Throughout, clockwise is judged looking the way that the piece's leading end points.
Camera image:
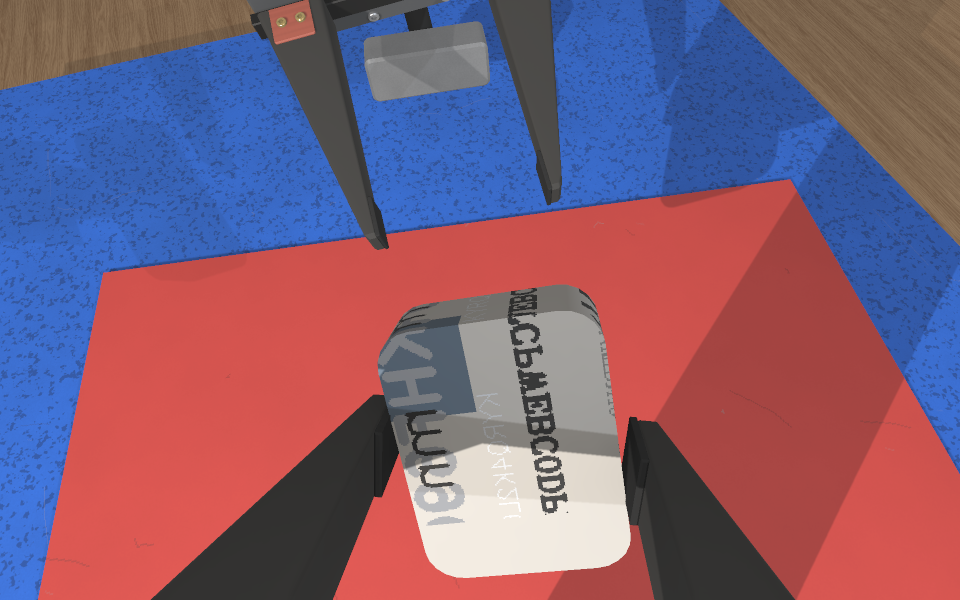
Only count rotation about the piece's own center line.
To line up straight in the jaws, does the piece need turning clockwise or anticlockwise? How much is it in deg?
clockwise, 13.9 degrees
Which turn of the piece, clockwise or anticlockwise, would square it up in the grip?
clockwise
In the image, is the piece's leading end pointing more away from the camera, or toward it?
away
